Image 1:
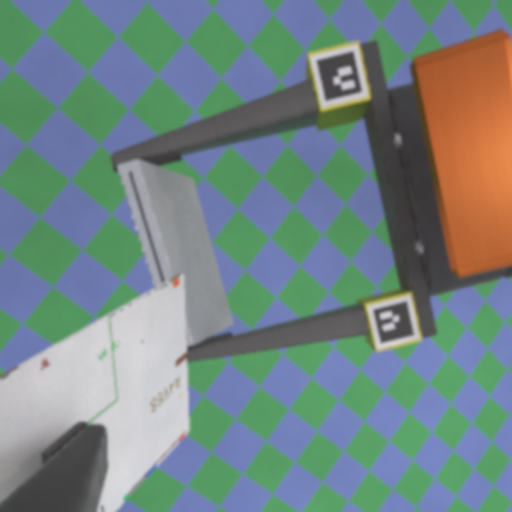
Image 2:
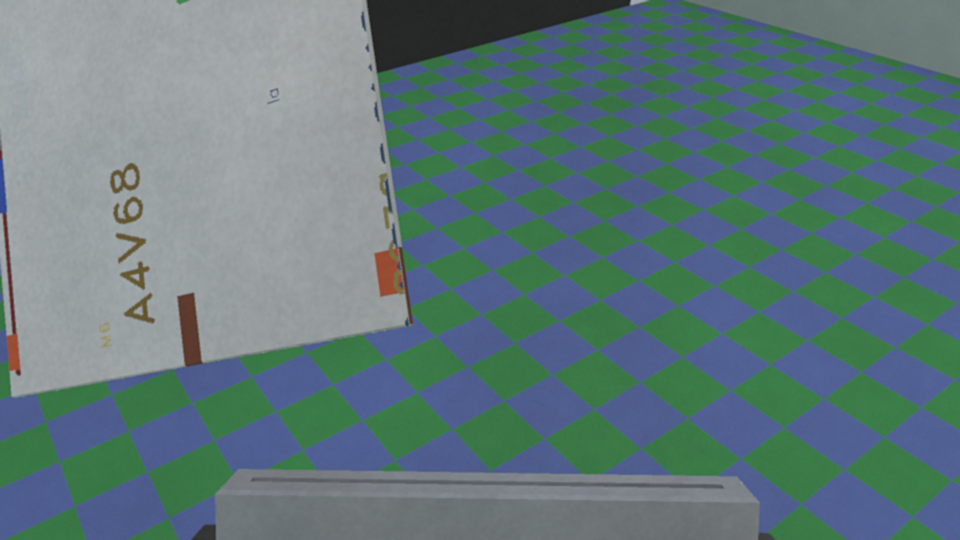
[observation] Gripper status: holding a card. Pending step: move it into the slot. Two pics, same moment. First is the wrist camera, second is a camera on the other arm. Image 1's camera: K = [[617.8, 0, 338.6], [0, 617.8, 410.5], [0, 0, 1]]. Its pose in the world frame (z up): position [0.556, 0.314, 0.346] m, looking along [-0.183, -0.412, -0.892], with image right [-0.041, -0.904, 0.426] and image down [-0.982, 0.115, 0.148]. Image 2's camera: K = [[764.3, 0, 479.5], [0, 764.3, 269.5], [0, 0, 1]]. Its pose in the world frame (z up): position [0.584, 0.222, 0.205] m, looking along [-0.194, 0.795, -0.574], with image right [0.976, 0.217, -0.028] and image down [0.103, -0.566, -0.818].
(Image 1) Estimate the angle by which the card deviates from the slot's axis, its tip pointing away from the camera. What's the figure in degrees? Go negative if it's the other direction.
-12.7
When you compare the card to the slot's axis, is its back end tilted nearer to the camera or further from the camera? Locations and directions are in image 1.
Further
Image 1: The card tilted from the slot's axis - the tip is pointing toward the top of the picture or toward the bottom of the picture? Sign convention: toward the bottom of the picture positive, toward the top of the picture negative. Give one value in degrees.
-9.2
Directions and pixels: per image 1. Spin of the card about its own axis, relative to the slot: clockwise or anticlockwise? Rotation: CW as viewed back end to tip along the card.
Clockwise
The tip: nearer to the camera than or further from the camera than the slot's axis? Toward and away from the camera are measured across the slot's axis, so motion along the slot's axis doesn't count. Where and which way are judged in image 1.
Nearer
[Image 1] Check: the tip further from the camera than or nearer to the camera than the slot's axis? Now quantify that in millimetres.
Nearer, 4 mm
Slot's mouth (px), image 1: (156, 258)
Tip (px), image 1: (185, 357)
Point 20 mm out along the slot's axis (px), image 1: (132, 259)
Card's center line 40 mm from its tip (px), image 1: (117, 414)
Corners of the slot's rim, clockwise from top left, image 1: (129, 175), (132, 174), (181, 335), (178, 336)
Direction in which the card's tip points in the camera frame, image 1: [0.23, -0.45, 0.86]
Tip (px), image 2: (189, 366)
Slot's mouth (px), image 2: (486, 482)
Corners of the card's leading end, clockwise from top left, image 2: (19, 396), (396, 328), (400, 328), (26, 395)
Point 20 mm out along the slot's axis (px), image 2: (488, 311)
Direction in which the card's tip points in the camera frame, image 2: [0.15, 0.98, -0.12]
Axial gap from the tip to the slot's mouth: 14 mm
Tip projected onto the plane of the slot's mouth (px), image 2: (193, 495)
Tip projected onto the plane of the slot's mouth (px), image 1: (198, 349)
